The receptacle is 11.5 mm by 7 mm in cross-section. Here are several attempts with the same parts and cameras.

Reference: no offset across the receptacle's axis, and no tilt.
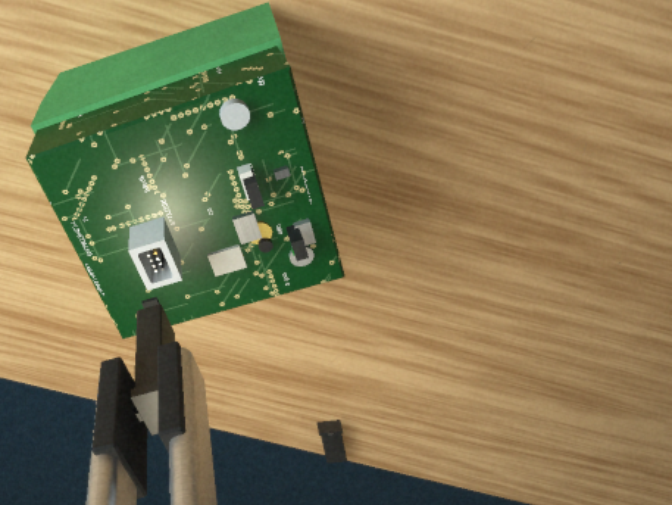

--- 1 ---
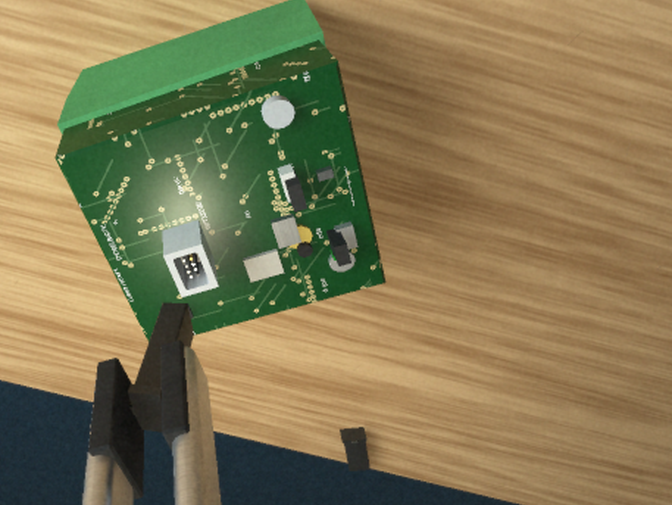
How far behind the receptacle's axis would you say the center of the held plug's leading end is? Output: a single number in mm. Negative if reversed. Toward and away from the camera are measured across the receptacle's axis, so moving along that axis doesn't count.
1.5

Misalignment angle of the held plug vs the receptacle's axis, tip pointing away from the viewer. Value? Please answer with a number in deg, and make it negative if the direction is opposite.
-4
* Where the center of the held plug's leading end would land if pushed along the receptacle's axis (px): (176, 277)

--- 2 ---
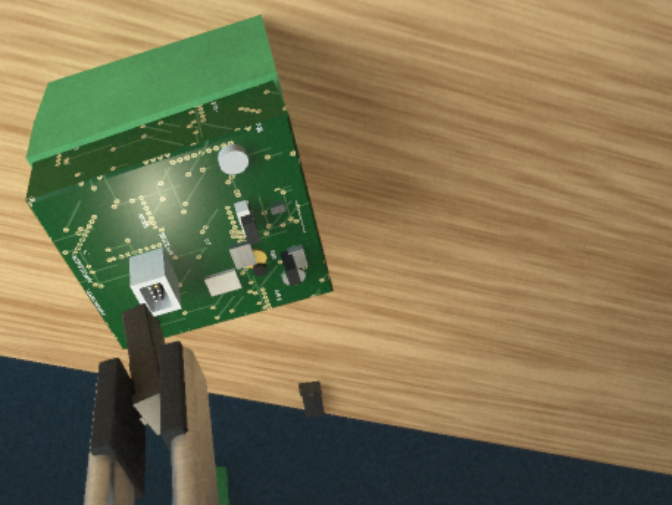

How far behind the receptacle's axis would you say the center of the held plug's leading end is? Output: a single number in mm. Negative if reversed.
-16.3

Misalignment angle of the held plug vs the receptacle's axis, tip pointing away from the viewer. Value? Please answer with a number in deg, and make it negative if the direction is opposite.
5
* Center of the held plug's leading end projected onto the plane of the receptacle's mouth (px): (139, 259)

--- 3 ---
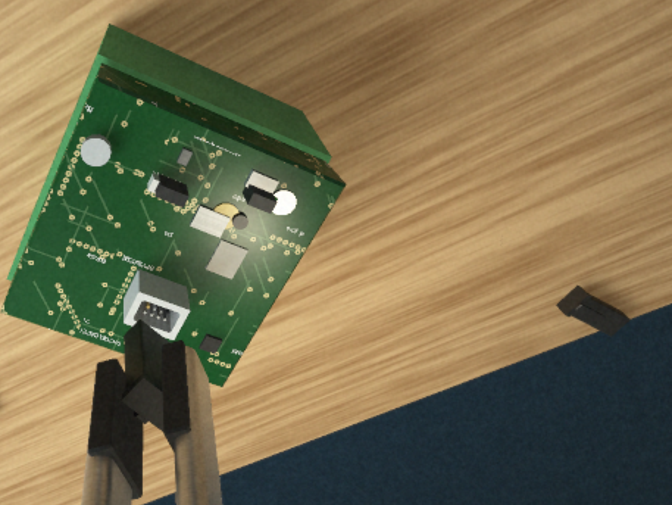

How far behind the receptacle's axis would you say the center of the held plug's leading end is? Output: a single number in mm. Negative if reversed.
-1.2

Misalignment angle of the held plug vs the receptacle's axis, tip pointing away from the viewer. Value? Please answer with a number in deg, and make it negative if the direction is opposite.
8
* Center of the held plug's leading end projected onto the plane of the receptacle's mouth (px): (146, 313)

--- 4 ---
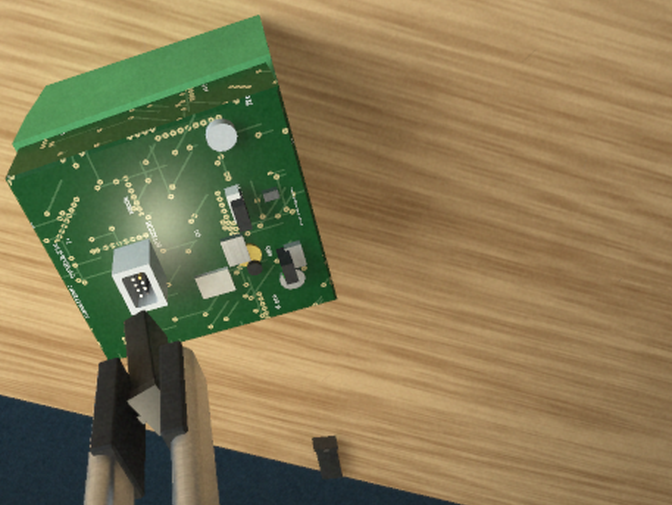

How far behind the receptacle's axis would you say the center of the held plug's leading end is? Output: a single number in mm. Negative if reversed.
-0.4

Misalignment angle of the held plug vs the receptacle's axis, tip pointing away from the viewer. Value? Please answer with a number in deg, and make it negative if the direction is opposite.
6
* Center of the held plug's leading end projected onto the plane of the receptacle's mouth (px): (146, 289)

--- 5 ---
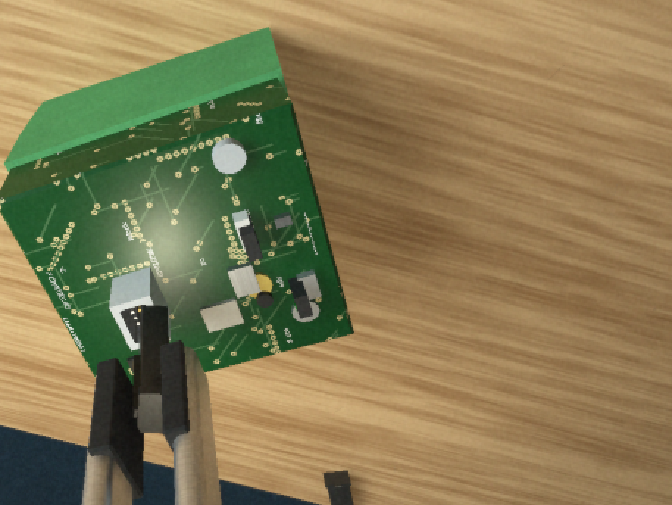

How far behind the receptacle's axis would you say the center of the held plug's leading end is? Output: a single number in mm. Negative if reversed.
-1.6

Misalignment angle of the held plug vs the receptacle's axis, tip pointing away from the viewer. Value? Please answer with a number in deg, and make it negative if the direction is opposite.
-3
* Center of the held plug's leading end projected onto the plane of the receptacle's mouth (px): (153, 319)

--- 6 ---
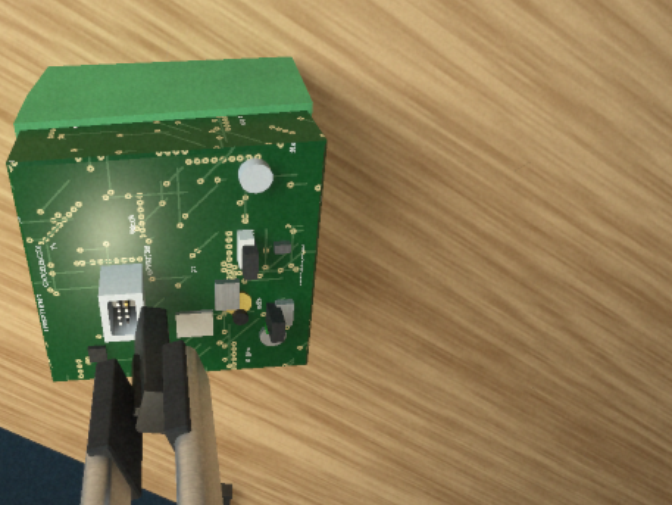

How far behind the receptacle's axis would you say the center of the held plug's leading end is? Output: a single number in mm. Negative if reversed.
1.5

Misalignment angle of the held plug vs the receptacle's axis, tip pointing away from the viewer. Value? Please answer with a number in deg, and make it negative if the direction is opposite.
0
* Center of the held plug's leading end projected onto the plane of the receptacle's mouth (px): (150, 322)

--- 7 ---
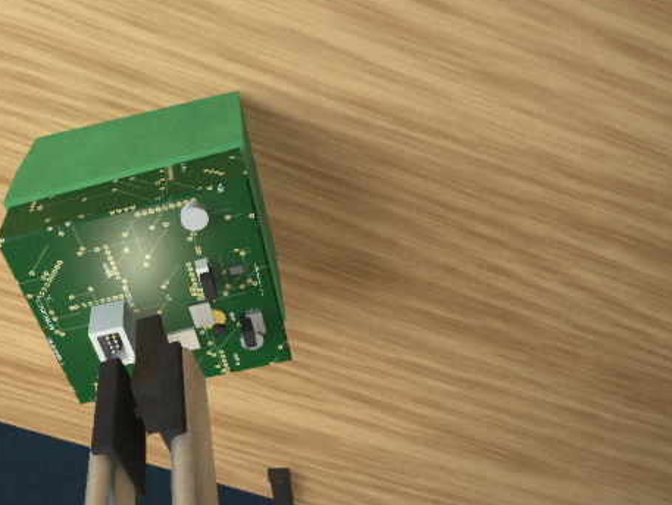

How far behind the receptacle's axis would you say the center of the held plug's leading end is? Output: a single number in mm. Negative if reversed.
-24.5

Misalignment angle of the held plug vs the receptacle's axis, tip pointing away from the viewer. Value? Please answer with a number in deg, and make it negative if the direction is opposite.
11
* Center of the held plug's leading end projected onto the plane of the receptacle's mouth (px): (153, 285)
